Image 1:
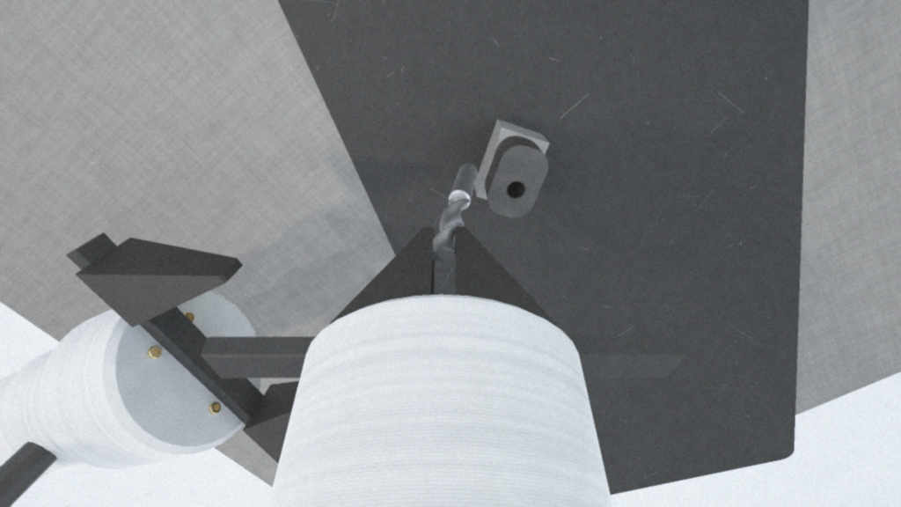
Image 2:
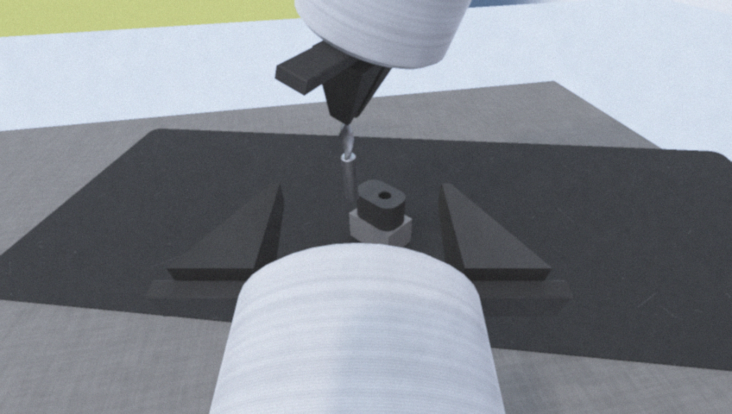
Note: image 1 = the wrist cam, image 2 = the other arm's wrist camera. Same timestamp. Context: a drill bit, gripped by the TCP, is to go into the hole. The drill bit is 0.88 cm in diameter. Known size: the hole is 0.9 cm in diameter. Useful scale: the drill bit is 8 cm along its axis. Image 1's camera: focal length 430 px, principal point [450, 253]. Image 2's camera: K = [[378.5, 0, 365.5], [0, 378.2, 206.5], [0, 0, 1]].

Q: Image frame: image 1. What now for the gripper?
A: Tilt the drill bit's rear end 8.3 deg right, pivoting on its leading end. Shift the drill bit 19.6 mm right and 19.6 mm away from the camera. Then guide it straight in.

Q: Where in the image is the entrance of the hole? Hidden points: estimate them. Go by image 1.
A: [515, 190]

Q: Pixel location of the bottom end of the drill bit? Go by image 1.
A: [468, 172]

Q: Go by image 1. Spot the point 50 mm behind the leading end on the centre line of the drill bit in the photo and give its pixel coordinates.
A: [454, 215]

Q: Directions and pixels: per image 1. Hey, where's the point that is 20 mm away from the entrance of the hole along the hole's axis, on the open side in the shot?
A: [521, 204]

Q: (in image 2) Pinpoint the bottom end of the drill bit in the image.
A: [352, 197]

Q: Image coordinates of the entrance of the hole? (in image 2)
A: [384, 195]

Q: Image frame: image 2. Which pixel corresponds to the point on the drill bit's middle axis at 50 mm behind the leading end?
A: [345, 136]

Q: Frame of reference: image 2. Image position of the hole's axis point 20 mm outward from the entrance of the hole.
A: [385, 171]

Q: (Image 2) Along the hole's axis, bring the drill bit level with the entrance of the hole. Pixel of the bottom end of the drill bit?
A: [353, 209]

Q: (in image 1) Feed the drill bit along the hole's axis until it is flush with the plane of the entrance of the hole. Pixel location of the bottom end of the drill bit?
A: [467, 165]

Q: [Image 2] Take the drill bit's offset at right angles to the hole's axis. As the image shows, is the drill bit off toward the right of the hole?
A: No

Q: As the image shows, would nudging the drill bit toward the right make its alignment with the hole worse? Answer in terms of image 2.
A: No

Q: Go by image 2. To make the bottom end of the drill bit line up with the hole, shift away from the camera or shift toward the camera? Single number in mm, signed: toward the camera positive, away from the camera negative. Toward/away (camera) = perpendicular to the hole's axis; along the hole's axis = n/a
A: -16.4
